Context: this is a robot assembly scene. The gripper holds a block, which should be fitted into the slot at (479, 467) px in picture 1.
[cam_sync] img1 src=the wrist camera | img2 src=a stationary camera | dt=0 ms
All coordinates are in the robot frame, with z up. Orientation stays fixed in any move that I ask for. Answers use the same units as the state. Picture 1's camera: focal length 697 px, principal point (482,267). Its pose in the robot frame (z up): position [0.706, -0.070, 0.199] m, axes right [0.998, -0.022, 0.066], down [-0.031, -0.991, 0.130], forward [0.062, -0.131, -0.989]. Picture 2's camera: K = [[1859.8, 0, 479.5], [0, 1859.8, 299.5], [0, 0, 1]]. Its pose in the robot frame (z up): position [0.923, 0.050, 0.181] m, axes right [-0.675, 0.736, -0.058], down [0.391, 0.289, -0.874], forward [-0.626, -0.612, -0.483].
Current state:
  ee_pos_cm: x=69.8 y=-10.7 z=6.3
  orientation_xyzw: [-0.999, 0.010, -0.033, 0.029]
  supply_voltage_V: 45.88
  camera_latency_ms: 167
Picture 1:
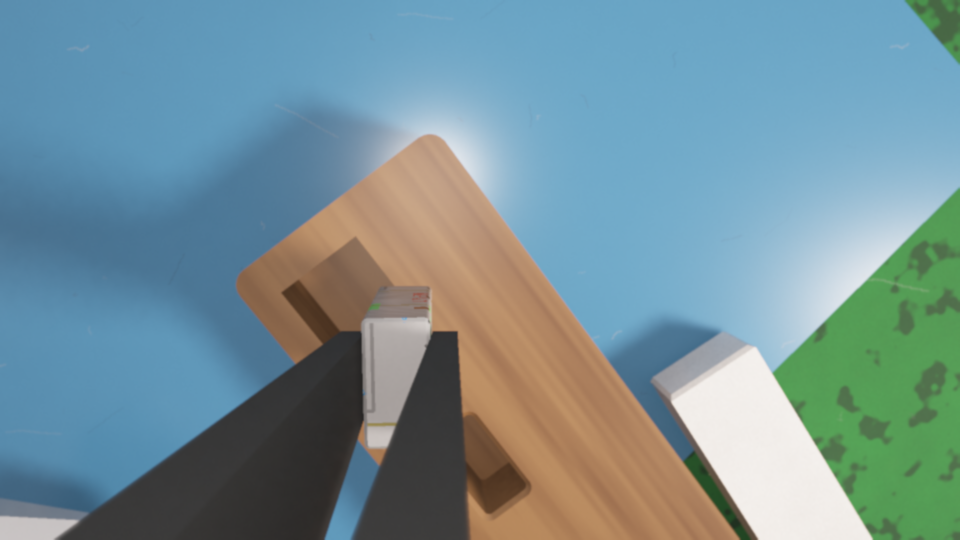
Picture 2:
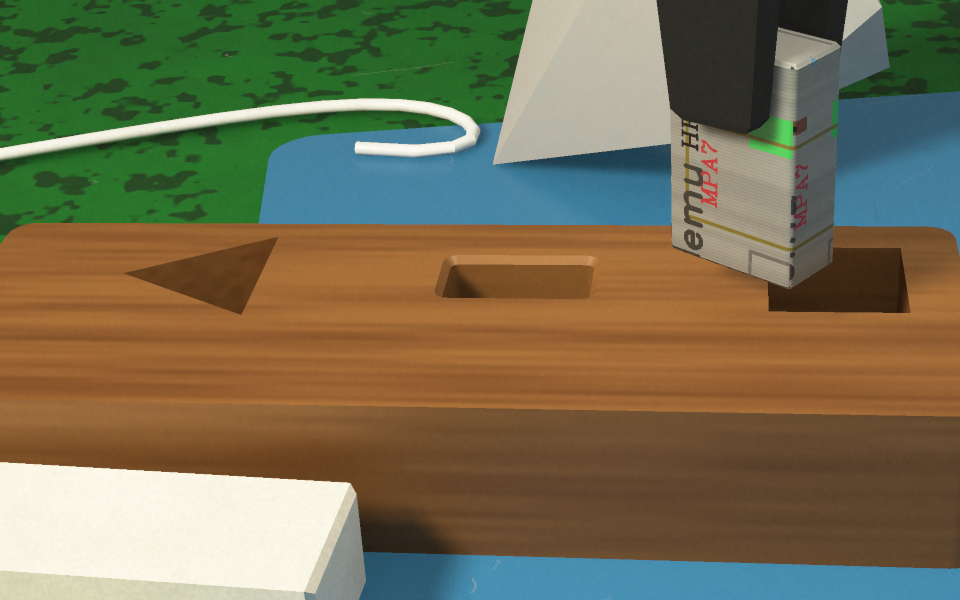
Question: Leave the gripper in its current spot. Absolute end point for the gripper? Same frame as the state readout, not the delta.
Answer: x=69.8 y=-10.7 z=6.3
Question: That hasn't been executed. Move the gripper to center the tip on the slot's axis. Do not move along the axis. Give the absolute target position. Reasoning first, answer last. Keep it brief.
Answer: Now at x=69.8 y=-10.7 z=6.3
Move by x=1.7 y=-3.7 z=0.0
x: 69.8 + 1.7 = 71.5
y: -10.7 - 3.7 = -14.4
z: 6.3 + 0.0 = 6.3
Answer: x=71.5 y=-14.4 z=6.3
